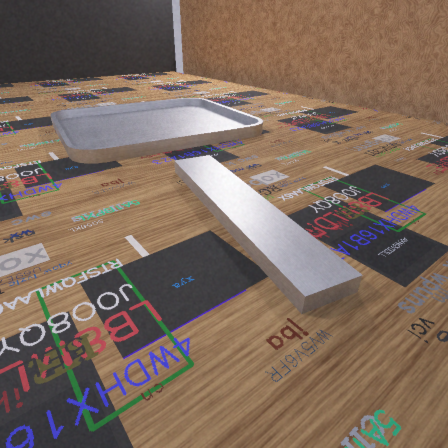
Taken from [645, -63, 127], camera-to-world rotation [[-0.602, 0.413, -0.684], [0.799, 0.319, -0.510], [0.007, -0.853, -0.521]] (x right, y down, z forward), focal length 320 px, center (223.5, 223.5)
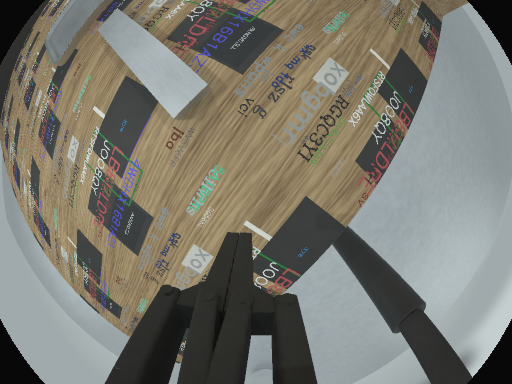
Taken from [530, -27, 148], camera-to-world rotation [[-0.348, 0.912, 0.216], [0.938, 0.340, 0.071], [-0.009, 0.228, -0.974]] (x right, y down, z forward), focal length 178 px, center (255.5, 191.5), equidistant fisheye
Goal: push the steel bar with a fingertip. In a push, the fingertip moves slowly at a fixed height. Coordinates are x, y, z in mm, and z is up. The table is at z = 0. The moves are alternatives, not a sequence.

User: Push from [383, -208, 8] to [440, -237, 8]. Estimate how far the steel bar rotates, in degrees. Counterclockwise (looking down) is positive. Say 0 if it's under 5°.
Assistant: 17

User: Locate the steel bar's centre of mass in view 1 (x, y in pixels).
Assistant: [239, 207]

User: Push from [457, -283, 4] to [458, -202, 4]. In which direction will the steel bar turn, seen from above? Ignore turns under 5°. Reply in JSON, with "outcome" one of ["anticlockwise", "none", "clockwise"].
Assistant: {"outcome": "clockwise"}

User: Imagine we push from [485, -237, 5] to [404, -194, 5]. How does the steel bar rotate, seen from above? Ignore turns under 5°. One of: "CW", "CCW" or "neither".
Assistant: CW

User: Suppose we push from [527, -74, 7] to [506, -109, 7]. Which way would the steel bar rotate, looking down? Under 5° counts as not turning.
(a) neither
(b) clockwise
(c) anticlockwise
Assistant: a

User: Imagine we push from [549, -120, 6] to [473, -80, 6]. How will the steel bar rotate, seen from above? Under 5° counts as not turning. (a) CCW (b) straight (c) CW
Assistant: a

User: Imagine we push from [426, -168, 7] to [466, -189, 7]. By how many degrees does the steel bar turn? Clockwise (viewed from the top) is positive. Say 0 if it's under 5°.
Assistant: 0
